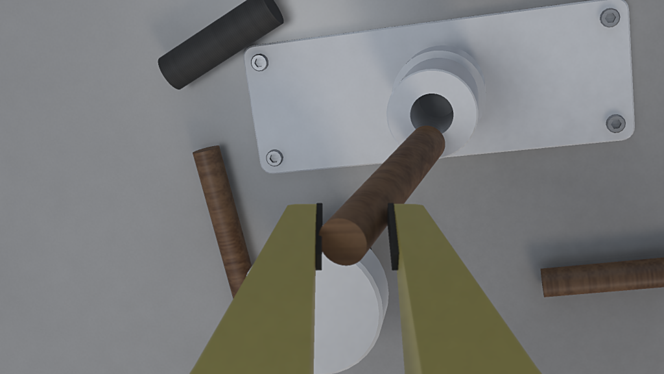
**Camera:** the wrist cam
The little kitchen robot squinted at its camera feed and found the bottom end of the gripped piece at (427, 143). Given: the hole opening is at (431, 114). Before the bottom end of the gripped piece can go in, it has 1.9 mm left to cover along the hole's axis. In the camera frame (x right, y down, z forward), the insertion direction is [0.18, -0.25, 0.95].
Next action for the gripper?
Tilt the gripped piece's tail end 10° right and 5° up in the image, pivoting on its tip. Shift the gripped piece 1 mm right and 7 mm up in the image. Then slide it straight in.
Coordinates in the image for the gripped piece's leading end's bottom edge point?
(427, 160)
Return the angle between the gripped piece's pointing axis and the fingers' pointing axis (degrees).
24°
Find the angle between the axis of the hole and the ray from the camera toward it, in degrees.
10°
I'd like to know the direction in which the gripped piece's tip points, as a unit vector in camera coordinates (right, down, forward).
[0.34, -0.32, 0.88]
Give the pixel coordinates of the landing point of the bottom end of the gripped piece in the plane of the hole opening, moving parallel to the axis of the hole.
(427, 141)
